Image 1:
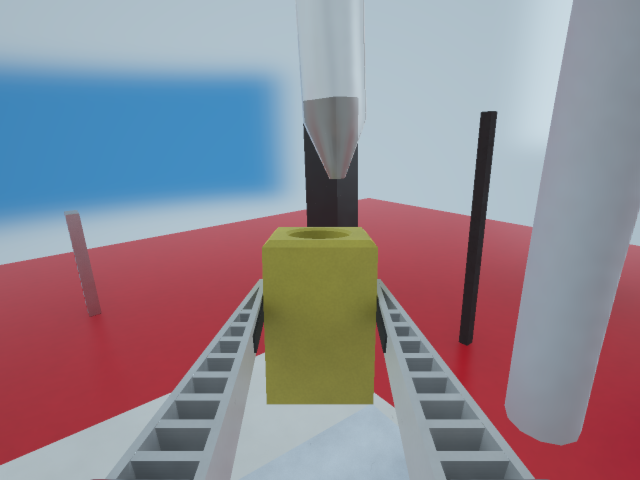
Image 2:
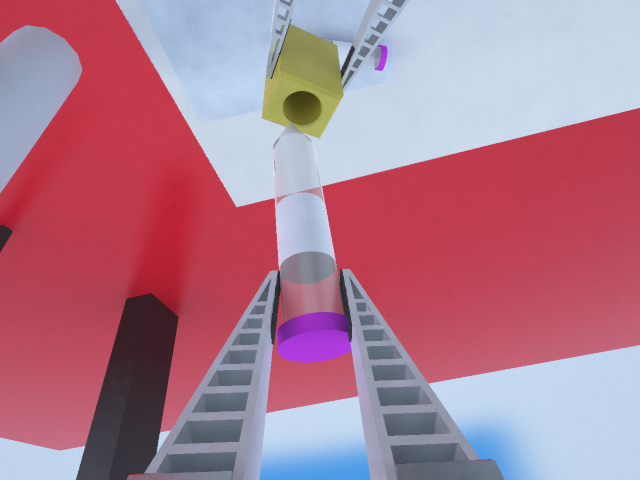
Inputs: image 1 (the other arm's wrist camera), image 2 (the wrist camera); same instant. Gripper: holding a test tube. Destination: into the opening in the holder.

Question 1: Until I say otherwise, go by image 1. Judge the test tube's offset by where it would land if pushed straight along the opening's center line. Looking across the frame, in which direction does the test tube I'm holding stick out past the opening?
To the right.
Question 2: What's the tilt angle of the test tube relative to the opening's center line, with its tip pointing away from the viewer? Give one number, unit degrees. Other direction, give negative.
5
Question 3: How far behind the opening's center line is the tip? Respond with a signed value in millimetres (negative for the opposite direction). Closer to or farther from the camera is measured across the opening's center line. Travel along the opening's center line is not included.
0.7
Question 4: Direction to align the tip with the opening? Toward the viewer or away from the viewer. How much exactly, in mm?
0.7 mm toward
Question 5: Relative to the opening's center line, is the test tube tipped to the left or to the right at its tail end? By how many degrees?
3 degrees left
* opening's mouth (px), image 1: x=318, y=232
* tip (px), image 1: x=337, y=178
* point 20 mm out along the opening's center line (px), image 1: x=318, y=177
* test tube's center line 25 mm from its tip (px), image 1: x=334, y=104
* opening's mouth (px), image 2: x=302, y=109
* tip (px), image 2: x=290, y=128
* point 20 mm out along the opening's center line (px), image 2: x=302, y=132
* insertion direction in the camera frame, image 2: [-0.04, -0.81, 0.58]
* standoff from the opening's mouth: 19.7 mm
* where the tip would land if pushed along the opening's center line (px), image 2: x=291, y=106
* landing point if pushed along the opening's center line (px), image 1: x=336, y=232
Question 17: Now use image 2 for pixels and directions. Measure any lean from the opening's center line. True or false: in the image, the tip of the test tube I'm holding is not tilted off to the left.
False
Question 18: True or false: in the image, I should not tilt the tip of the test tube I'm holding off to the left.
True
